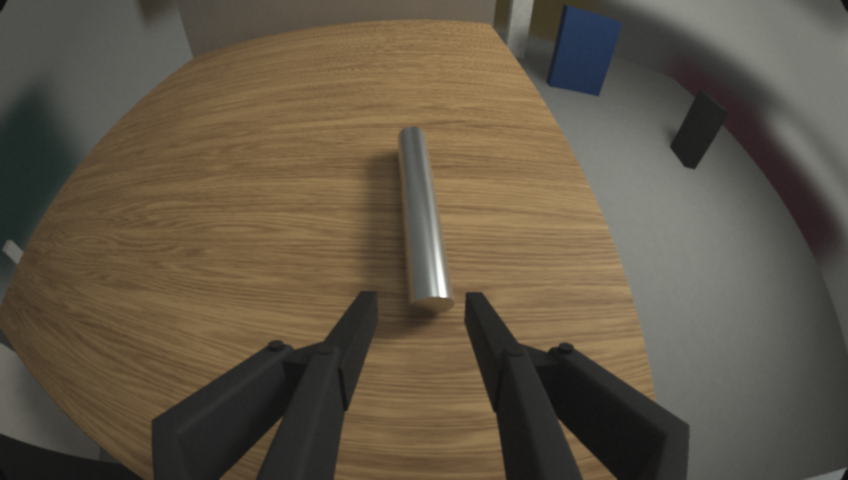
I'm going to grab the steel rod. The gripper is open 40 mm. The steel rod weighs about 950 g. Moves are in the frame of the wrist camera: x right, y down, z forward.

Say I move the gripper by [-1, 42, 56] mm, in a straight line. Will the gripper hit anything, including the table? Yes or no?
Yes
